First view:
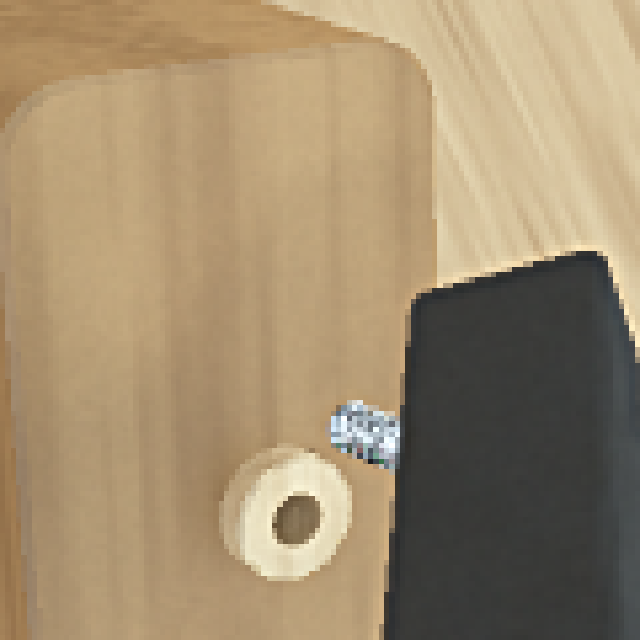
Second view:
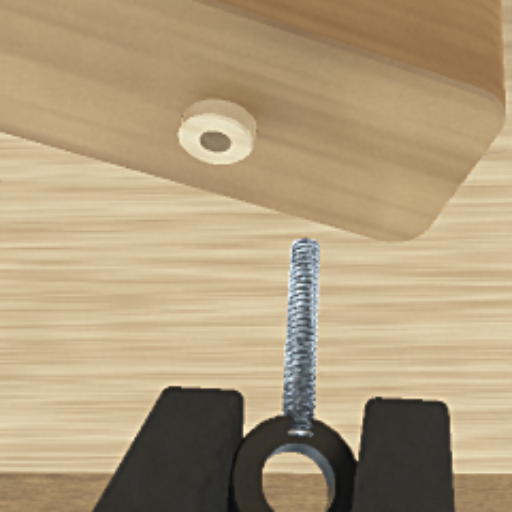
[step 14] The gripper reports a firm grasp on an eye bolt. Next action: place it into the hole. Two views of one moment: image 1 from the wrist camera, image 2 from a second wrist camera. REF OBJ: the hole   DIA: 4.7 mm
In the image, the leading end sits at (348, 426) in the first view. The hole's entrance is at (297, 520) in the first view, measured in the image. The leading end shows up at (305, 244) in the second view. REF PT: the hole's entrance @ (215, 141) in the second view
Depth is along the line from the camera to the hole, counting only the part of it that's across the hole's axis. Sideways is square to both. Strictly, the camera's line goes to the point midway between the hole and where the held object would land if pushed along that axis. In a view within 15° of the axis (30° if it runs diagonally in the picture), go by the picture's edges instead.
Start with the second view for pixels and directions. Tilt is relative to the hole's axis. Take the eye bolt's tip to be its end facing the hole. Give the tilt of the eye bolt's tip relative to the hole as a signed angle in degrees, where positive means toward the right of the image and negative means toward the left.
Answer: -5°
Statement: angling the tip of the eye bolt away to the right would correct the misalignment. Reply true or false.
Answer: true
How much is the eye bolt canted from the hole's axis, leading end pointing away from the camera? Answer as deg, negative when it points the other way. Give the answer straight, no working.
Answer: -1
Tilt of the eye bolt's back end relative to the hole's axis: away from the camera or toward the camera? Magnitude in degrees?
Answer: 1° away
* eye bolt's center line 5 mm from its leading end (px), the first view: (384, 440)
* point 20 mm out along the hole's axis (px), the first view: (429, 600)
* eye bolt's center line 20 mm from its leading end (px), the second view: (299, 388)
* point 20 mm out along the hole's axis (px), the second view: (187, 257)
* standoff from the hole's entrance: 16.6 mm
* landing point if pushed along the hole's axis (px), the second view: (319, 149)
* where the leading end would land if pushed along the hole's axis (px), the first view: (239, 368)
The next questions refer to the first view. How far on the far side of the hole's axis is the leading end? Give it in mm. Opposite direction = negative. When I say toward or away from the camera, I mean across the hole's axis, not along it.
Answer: -12.6
